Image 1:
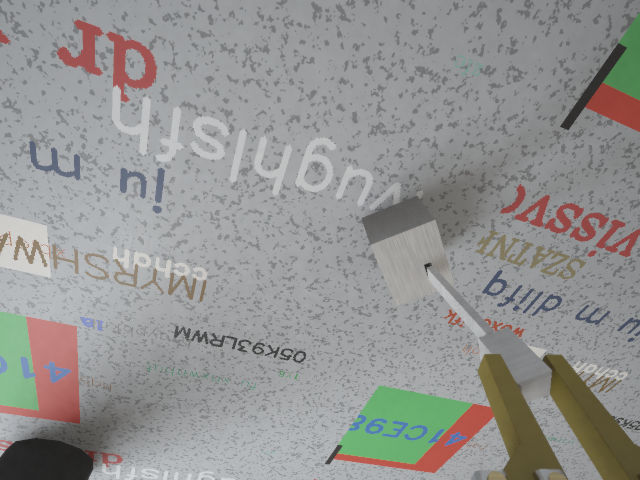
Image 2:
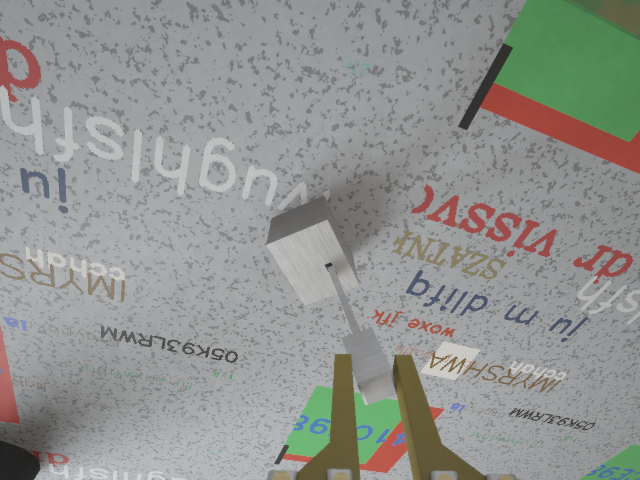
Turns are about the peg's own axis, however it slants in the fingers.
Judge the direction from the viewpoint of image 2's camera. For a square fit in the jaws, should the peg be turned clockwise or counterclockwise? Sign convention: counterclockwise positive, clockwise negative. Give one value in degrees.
-16.4
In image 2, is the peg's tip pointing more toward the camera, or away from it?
away
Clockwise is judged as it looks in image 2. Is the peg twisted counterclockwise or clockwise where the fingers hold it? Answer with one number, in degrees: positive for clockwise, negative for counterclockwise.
-16.4
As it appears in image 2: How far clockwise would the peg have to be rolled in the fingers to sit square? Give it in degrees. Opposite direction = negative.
16.4
